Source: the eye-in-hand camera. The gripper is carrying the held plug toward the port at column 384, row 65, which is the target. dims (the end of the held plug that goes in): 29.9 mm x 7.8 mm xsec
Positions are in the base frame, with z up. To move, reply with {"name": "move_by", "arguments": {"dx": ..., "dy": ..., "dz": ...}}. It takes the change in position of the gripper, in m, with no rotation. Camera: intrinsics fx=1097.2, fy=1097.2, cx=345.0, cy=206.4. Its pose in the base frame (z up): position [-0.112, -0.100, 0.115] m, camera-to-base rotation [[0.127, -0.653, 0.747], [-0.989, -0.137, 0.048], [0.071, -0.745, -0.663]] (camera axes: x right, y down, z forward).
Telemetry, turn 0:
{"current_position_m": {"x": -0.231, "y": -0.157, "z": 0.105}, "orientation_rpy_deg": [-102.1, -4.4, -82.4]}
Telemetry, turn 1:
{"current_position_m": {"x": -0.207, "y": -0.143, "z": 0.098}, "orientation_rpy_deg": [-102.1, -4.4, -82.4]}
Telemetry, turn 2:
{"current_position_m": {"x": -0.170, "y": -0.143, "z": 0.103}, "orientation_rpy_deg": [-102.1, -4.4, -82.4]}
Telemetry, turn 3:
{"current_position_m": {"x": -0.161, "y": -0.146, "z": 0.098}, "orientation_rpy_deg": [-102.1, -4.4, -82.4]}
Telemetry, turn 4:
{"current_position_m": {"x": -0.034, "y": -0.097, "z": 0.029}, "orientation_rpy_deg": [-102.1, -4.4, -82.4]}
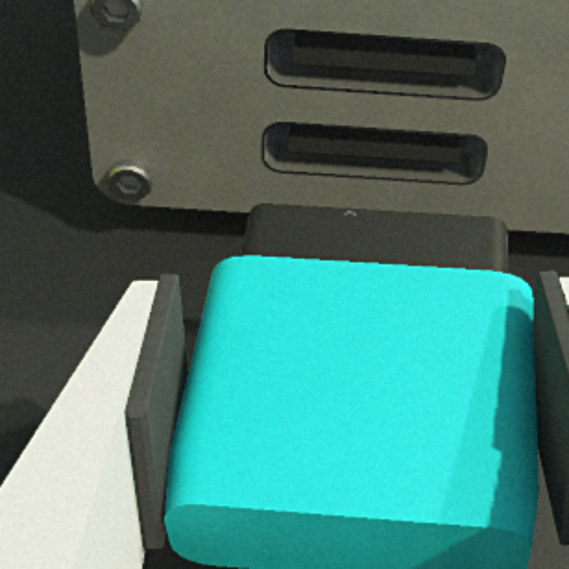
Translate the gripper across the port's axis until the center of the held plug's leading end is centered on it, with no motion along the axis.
{"name": "move_by", "arguments": {"dx": 0.000, "dy": 0.000, "dz": 0.006}}
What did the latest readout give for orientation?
[-102.1, -4.4, -82.4]
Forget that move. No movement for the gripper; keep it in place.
{"name": "move_by", "arguments": {"dx": 0.000, "dy": 0.000, "dz": 0.000}}
